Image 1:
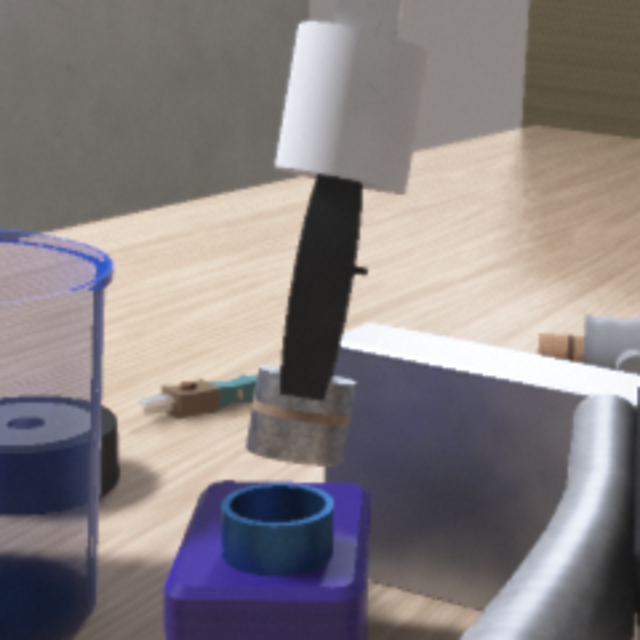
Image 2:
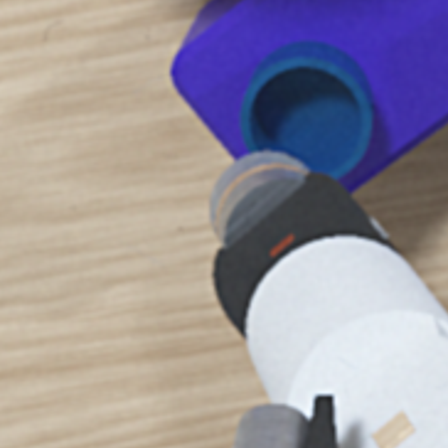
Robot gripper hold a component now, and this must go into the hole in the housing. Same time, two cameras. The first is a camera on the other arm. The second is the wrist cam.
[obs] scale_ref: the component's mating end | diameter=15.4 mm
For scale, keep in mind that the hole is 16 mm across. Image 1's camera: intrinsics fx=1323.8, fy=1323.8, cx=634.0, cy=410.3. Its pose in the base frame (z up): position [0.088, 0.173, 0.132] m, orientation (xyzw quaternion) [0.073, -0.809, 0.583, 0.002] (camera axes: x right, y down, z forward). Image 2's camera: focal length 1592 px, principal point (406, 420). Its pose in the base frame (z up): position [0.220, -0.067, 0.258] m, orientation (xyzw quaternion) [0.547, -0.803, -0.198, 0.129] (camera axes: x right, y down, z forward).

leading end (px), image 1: (293, 456)
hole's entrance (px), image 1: (278, 503)
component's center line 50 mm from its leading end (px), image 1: (346, 149)
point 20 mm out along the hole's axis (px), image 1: (278, 392)
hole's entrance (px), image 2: (305, 122)
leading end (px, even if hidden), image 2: (264, 205)
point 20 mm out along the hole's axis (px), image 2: (295, 167)
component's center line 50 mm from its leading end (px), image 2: (348, 342)
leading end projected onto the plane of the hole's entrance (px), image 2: (271, 176)
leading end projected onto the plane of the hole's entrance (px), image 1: (293, 525)

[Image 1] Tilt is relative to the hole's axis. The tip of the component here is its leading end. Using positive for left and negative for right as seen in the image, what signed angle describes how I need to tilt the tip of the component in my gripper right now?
-9°

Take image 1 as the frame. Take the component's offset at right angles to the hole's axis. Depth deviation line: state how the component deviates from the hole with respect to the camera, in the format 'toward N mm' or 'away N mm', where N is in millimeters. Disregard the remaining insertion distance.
toward 9.1 mm

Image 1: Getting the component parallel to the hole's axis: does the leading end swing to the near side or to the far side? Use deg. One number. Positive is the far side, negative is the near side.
13

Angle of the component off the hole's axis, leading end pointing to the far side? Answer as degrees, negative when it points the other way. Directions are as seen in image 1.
-13

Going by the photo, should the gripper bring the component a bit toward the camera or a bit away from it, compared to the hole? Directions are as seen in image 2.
A bit toward the camera, 9.0 mm.
